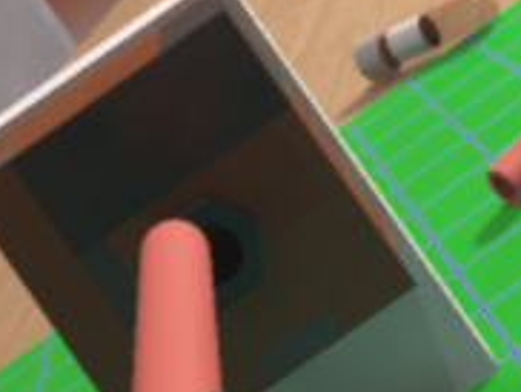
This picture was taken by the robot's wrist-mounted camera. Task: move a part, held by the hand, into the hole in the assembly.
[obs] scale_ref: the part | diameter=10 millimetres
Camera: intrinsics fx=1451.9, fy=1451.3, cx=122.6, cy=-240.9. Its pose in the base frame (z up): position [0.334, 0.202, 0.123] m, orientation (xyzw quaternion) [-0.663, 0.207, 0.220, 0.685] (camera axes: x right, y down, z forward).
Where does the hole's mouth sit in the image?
(212, 255)
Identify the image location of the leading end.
(175, 255)
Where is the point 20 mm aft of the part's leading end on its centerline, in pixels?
(175, 303)
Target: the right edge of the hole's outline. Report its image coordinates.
(243, 253)
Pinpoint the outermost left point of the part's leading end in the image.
(141, 257)
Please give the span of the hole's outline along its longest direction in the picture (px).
62
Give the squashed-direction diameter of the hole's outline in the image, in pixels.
61
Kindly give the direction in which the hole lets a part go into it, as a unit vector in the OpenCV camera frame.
[0.03, 0.03, 1.00]
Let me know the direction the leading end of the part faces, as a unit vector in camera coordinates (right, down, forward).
[0.03, 0.02, 1.00]
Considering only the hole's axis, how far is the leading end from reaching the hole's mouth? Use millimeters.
28.3 mm
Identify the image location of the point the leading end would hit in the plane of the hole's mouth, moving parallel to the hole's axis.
(173, 201)
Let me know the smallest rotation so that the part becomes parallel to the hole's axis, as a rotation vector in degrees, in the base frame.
[0, 0, 0]
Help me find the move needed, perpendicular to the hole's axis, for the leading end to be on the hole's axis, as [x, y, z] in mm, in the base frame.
[0.1, 0.0, -10.9]
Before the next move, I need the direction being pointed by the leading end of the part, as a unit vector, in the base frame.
[0.01, 1.00, 0.00]
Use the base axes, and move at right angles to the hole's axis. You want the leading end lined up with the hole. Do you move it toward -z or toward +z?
-z
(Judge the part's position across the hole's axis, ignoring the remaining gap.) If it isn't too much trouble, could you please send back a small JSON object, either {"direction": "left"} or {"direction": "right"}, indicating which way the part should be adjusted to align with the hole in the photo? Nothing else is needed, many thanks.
{"direction": "right"}
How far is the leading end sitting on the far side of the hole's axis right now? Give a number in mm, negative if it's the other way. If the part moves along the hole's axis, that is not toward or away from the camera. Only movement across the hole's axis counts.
-9.3
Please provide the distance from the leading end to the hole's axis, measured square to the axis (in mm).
10.9
